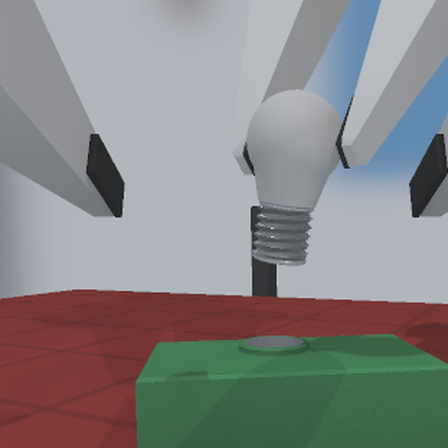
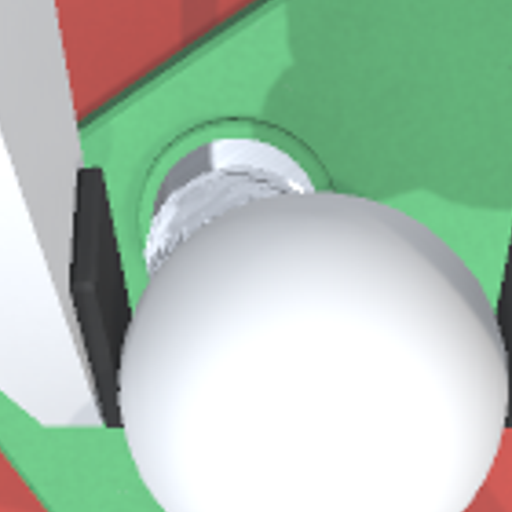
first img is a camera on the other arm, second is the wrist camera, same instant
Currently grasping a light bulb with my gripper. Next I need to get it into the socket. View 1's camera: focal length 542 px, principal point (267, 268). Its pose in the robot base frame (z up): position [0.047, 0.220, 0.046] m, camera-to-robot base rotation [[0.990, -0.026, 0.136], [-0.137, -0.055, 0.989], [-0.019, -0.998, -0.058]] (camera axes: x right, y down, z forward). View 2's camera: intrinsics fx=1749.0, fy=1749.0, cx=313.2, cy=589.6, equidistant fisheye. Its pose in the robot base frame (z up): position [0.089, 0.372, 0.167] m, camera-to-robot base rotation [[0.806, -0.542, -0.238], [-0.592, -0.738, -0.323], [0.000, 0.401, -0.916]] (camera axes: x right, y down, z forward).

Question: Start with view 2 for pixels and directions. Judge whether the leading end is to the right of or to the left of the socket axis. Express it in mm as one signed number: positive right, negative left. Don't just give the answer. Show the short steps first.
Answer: Leading end at (236, 253), socket at (236, 221)
Gap along the axis ≈ 20.2 mm
Pushed straight in, it lands at (246, 201)
Its miss has a component of 10.4 px right
Scale that way ≈ 11.71 px/mm
Offset = 10.4 / 11.71 = 0.9 mm
=> +0.9
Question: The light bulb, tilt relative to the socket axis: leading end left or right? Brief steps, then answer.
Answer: Leading end at (236, 253)
30 mm back along its center line: (317, 392)
If it were straight, that would be at (214, 366)
The difference has a component of 102.3 px right
At about 17.2 px/mm, that's 102.3 / 17.2 = 5.9 mm
Its back end leans asin(5.9 / 30) = 11° that way, so its leading end points left
=> left
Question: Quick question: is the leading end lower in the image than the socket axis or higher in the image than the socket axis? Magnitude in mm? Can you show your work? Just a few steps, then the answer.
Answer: Leading end at (236, 253), socket at (236, 221)
Gap along the axis ≈ 20.2 mm
Pushed straight in, it lands at (246, 201)
Its miss has a component of 19.6 px toward the top of the picture
Scale that way ≈ 11.4 px/mm
Offset = 19.6 / 11.4 = 1.7 mm
=> 1.7 mm higher
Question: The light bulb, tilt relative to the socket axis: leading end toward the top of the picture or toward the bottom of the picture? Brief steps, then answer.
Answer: Leading end at (236, 253)
30 mm back along its center line: (317, 392)
If it were straight, that would be at (214, 366)
The difference has a component of 29.8 px toward the bottom of the picture
At about 16.44 px/mm, that's 29.8 / 16.44 = 1.8 mm
Its back end leans asin(1.8 / 30) = 3° that way, so its leading end points toward the top of the picture
=> up
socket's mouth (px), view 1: (274, 341)
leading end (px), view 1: (279, 259)
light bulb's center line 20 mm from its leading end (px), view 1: (290, 178)
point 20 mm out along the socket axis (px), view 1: (272, 260)
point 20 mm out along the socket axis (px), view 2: (225, 274)
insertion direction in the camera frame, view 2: [0.00, -0.40, 0.92]
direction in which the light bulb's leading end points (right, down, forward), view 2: [-0.20, -0.45, 0.87]
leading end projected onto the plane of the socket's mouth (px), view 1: (280, 340)
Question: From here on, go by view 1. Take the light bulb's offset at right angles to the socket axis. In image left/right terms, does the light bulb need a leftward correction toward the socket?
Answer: Yes
